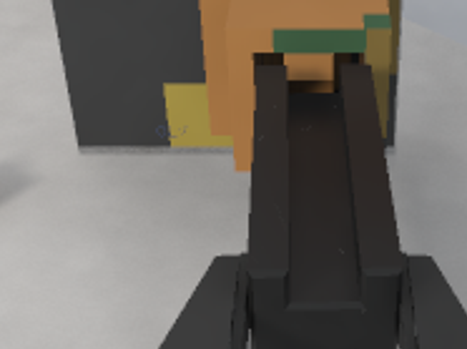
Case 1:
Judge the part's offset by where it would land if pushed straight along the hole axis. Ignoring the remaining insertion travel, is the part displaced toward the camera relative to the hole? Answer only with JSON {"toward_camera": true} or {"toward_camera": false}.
{"toward_camera": true}

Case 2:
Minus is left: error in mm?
1.3 mm

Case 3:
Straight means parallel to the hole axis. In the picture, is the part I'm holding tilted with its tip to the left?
Yes

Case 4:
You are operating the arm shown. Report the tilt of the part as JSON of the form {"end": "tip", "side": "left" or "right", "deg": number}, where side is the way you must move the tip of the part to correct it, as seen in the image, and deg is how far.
{"end": "tip", "side": "right", "deg": 2}

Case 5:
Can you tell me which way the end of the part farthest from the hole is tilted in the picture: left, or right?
Right
